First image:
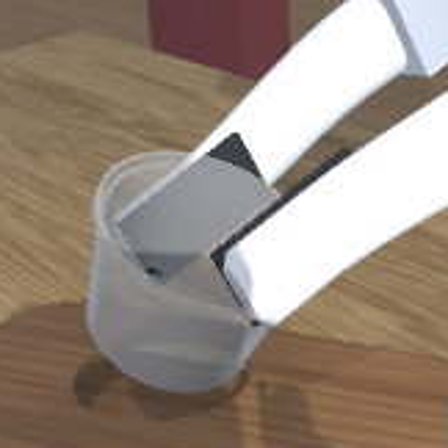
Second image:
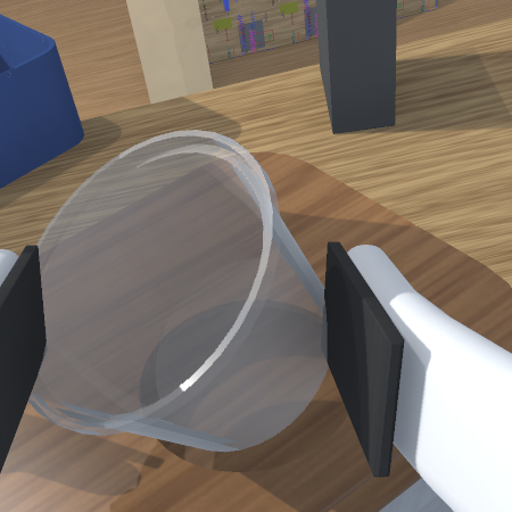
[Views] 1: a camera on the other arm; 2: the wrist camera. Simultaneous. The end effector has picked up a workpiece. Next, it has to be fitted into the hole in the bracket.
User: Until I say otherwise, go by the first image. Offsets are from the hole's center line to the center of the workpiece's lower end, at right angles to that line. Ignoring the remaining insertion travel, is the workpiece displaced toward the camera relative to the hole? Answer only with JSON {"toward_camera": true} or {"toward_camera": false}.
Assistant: {"toward_camera": false}
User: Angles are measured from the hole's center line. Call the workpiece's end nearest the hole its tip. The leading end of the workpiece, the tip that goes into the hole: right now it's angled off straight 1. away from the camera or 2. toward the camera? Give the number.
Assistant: 1
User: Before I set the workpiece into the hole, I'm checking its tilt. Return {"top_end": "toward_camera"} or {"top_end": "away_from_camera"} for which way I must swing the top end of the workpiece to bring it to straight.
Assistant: {"top_end": "away_from_camera"}
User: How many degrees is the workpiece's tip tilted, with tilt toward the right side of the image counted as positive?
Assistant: -21°
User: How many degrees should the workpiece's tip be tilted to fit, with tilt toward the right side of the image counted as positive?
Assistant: 21°
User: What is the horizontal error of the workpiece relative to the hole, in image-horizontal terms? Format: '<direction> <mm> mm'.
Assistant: right 2.1 mm
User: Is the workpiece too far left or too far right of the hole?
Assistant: right
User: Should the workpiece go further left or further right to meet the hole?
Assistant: left
